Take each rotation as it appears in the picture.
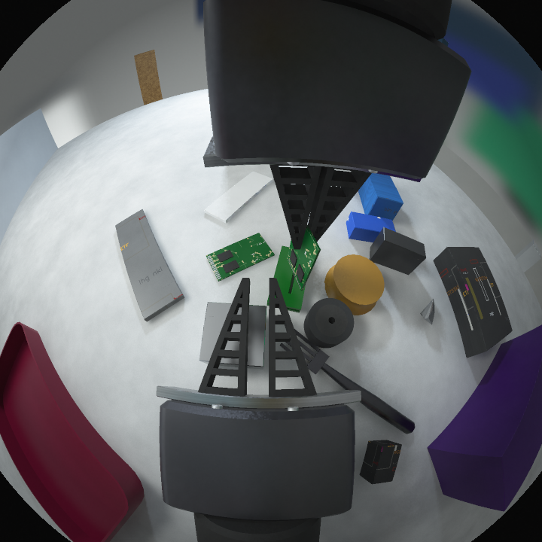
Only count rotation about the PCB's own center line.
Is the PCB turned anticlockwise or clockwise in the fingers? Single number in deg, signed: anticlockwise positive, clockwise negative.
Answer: 16
